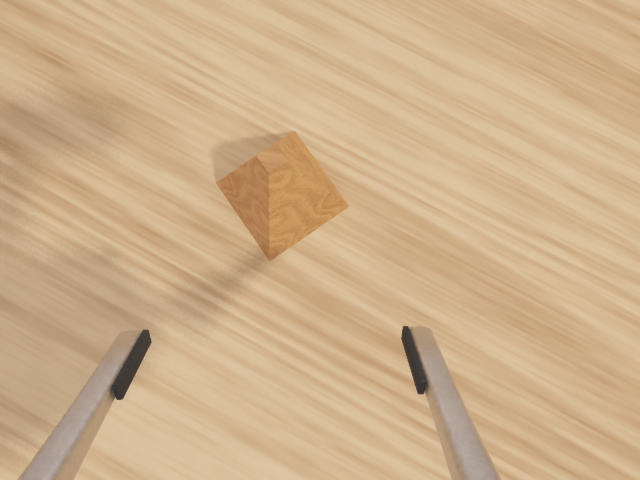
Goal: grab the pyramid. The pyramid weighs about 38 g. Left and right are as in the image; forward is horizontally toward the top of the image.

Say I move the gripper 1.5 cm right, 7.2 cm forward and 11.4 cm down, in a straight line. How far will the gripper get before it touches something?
About 10.0 cm

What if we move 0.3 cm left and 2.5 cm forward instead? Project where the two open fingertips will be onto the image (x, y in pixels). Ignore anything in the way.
(145, 248) and (390, 246)
